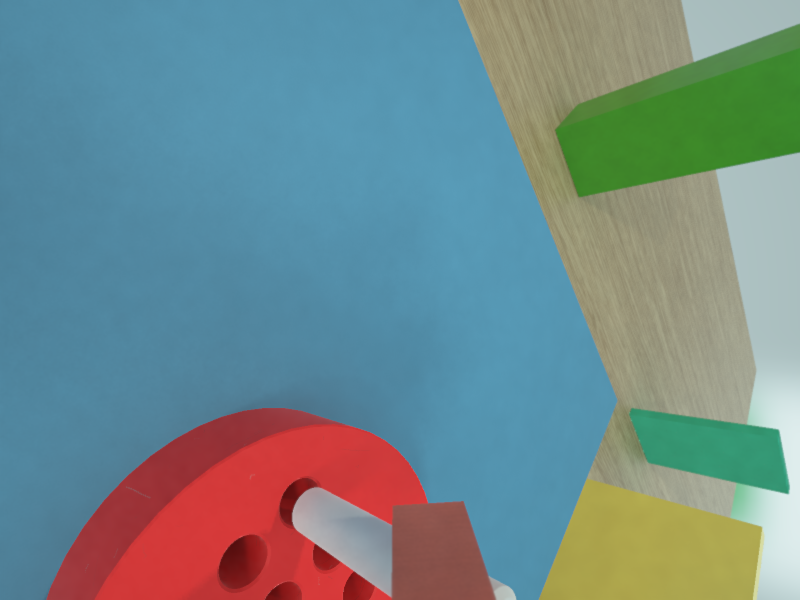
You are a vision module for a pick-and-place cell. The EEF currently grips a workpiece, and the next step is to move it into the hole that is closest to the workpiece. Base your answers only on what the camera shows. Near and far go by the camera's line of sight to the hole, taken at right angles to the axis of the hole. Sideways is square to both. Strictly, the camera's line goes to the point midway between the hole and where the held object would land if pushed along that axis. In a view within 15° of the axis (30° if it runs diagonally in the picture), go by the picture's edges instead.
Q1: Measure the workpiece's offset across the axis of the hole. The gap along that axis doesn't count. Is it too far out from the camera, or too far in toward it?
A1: Too far in toward the camera, 1 mm.
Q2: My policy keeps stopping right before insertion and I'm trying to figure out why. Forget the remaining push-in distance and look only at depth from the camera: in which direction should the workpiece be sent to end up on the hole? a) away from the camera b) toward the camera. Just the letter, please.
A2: a
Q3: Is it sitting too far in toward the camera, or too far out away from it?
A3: Too far in toward the camera
